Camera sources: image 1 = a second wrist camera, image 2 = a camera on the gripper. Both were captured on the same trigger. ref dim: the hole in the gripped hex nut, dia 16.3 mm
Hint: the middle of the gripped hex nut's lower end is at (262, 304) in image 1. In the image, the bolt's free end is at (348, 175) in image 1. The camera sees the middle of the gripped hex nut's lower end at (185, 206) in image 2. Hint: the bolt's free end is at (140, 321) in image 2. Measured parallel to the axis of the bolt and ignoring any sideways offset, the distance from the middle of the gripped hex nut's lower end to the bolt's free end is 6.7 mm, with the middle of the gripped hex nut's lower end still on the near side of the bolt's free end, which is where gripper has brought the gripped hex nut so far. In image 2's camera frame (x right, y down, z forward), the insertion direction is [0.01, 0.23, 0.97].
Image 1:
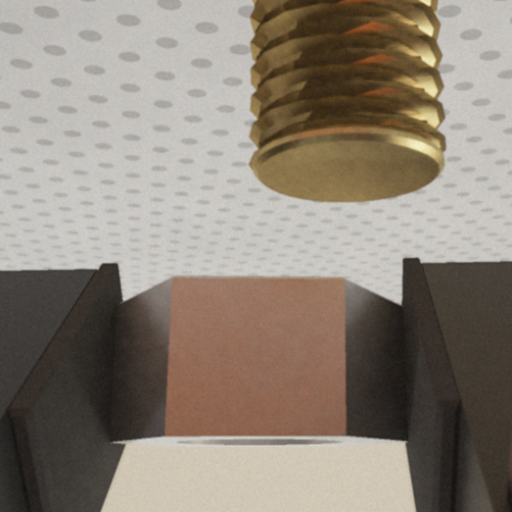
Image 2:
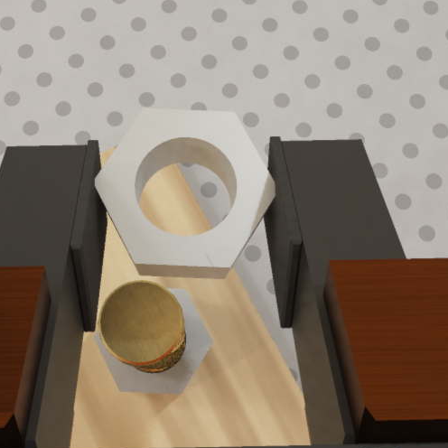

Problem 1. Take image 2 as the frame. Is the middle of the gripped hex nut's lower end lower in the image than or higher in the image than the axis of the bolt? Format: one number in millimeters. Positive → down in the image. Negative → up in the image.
-19.8
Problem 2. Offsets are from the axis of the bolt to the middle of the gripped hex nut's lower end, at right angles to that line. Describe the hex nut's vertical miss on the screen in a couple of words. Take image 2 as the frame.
Too far up
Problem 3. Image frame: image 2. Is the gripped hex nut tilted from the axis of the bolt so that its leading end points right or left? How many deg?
1° left
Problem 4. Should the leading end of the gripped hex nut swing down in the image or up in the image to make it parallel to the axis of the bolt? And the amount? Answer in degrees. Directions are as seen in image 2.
1° down
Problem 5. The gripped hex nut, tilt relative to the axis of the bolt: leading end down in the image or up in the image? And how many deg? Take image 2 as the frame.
1° up
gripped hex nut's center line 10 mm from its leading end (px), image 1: (260, 404)
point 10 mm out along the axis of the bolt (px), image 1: (351, 298)
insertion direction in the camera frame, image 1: [-0.02, -0.97, 0.24]
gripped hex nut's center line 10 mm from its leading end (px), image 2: (185, 191)
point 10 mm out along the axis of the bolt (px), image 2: (136, 316)
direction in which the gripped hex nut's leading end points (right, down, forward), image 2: [-0.01, 0.21, 0.98]
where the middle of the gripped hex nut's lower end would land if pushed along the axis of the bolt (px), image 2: (185, 215)
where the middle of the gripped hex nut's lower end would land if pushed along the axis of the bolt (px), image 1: (262, 240)
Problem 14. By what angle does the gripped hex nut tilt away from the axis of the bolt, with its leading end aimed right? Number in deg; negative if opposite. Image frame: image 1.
1
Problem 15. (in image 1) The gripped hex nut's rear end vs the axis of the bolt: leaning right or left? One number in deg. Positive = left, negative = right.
1
